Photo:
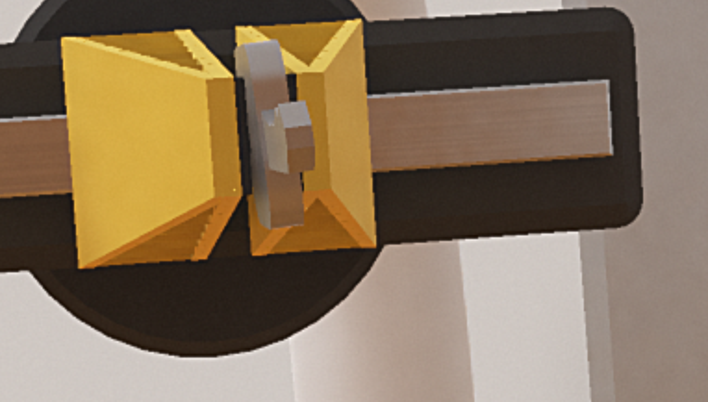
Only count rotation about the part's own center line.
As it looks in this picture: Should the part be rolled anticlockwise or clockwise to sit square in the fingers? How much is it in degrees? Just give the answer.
4° clockwise
